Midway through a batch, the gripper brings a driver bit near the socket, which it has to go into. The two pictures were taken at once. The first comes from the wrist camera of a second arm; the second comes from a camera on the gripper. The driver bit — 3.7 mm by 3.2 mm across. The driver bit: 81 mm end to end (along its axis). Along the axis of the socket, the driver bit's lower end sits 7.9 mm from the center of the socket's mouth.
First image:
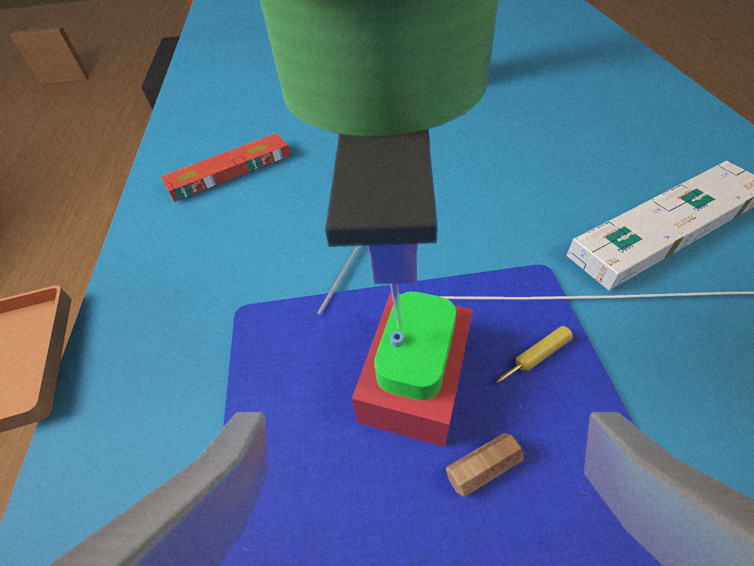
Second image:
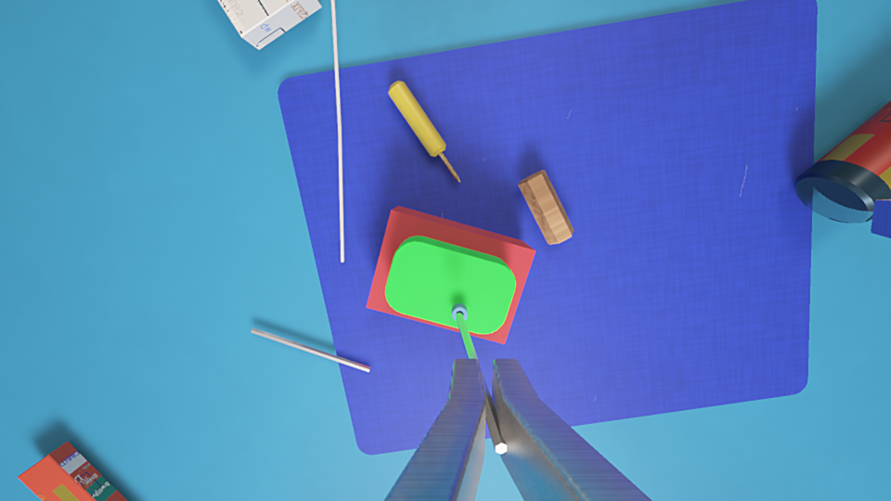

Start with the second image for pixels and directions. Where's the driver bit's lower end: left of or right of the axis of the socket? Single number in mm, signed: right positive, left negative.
-1

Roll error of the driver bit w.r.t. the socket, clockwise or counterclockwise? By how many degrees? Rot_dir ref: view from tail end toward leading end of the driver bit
Can't tell exactly from this view: probably between 13.0 degrees clockwise and 20.0 degrees counterclockwise. I'd look again from closer, or from another side.

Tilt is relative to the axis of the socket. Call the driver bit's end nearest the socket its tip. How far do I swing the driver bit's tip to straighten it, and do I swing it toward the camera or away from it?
4.5°, away from the camera

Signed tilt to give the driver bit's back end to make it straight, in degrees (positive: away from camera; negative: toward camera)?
-4.5°

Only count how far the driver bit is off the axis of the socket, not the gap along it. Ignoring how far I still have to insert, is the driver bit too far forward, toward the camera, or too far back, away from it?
It's too far forward.

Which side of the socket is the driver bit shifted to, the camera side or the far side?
The camera side, 2 mm.

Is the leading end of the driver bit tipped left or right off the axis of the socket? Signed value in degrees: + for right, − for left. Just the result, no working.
-4.9

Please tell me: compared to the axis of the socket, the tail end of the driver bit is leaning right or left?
Right
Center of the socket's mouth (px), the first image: (397, 336)
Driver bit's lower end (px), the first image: (400, 327)
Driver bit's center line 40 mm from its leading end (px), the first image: (394, 287)
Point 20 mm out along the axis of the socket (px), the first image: (396, 315)
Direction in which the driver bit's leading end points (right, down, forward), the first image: [0.12, 0.56, 0.82]
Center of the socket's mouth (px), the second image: (459, 314)
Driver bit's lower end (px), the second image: (458, 316)
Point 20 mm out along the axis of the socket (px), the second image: (461, 330)
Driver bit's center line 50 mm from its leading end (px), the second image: (478, 377)
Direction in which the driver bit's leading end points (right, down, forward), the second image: [-0.10, -0.25, 0.96]
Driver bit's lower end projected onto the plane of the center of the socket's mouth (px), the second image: (458, 310)
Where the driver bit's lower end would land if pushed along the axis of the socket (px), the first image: (401, 335)

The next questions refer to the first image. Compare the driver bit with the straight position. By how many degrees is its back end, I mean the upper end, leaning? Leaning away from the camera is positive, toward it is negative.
-5.4°

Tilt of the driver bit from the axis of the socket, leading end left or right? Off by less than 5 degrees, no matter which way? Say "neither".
neither

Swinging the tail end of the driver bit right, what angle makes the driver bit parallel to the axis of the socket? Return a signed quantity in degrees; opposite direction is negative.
3.9
